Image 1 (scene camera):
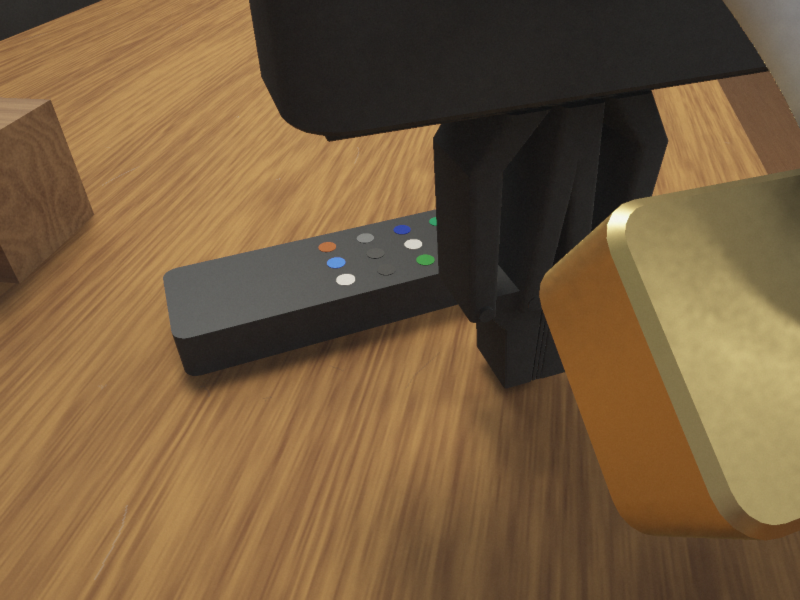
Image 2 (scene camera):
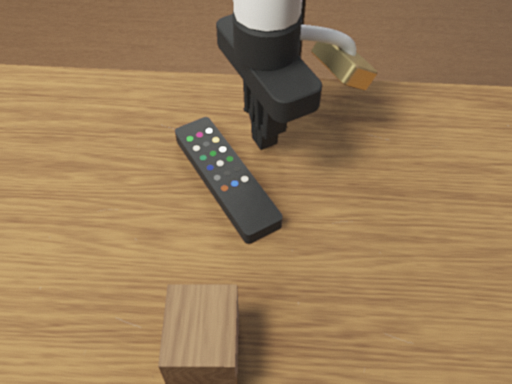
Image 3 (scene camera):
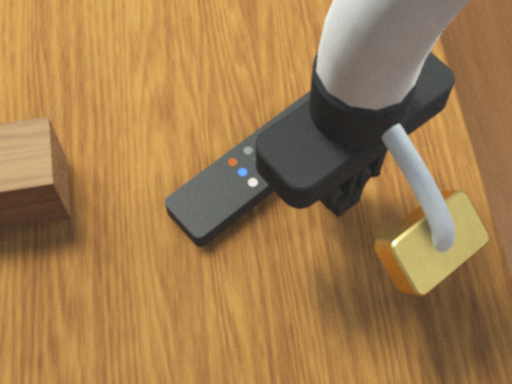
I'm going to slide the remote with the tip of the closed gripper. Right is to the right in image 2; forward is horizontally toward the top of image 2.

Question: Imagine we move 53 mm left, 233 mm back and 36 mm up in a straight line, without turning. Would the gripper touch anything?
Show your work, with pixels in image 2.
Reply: Path of the gripper's tip: (264, 140) to (204, 320)
Height above the table: 6 mm to 43 mm
After 43 mm, a finger hits the remote at (251, 174).
Answer: Yes.
